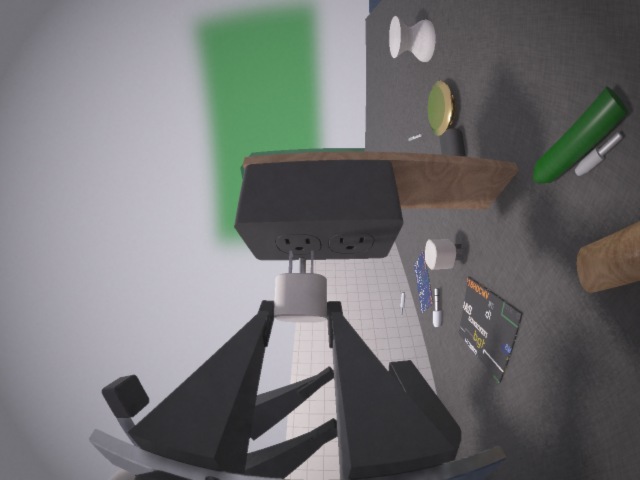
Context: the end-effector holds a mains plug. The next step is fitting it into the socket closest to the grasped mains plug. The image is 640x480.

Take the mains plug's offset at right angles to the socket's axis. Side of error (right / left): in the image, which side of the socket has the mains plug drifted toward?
Right

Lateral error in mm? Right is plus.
2.4 mm

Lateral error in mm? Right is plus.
2.4 mm
